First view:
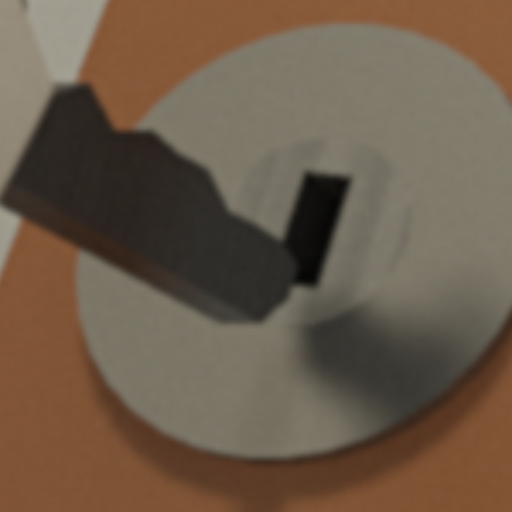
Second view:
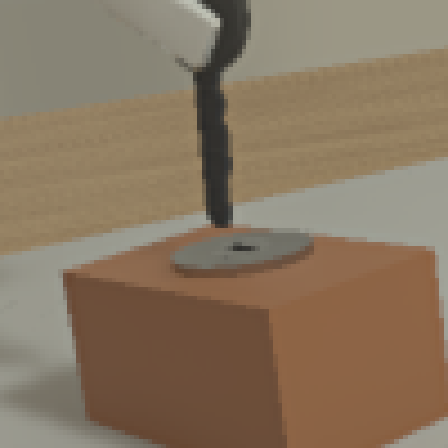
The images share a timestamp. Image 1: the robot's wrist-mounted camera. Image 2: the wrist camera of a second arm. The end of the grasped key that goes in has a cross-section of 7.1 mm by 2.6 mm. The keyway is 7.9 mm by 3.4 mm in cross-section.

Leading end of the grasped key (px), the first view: [273, 281]
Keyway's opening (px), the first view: [311, 229]
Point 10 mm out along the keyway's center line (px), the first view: [255, 183]
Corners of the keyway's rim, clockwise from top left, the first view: [304, 170], [353, 176], [318, 289], [268, 283]
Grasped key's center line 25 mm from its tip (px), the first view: [66, 154]
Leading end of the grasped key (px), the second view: [223, 228]
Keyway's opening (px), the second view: [241, 248]
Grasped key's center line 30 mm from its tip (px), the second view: [210, 86]
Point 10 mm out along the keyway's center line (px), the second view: [234, 202]
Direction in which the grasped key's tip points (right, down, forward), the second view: [0.09, 0.97, 0.22]
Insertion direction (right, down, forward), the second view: [0.15, 0.95, 0.26]
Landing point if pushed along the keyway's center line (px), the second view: [225, 246]
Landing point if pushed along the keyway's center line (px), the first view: [296, 297]
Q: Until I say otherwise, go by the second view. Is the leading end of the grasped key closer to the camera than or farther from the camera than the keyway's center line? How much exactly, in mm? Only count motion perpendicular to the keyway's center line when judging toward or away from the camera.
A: Farther, 3 mm
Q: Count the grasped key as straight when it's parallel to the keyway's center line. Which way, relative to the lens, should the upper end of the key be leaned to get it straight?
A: Toward the lens
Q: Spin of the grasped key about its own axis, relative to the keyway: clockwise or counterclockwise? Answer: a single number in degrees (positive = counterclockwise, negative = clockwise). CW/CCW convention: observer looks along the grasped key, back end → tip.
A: 7
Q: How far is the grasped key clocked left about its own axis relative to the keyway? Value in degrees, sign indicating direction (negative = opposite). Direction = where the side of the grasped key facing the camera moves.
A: -7
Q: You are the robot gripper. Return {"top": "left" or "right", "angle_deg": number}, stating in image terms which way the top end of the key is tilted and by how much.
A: {"top": "right", "angle_deg": 3}
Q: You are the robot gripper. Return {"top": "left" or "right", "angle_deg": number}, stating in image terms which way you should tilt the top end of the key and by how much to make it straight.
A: {"top": "left", "angle_deg": 3}
